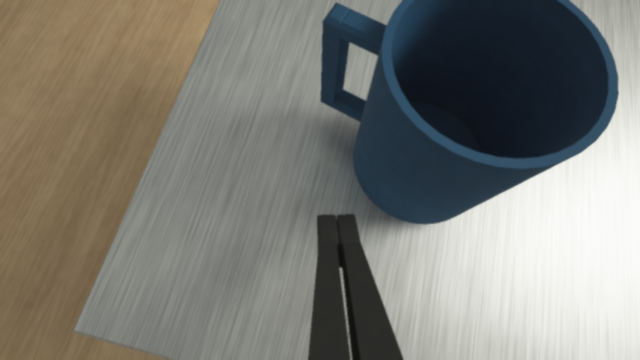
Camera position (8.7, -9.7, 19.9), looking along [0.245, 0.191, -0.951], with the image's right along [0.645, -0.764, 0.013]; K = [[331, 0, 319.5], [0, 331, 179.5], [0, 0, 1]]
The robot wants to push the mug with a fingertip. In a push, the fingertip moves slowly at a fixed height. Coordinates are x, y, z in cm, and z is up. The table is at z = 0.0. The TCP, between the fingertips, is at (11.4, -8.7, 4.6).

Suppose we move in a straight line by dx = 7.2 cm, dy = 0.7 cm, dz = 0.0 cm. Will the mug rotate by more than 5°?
Yes.

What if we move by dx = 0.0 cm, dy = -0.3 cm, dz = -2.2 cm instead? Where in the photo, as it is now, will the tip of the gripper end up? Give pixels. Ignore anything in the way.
(338, 237)

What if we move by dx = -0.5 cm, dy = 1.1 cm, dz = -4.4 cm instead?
(311, 233)

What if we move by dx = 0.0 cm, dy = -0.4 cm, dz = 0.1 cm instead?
(343, 232)

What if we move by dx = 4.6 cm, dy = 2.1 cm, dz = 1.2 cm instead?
(364, 119)
